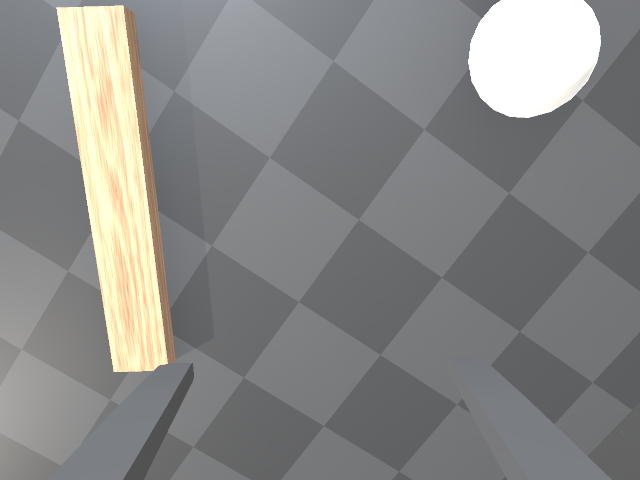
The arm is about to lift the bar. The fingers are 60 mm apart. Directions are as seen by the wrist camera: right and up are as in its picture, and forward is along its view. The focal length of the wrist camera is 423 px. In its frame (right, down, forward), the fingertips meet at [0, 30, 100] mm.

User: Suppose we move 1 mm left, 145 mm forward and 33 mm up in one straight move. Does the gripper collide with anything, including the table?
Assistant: Yes.
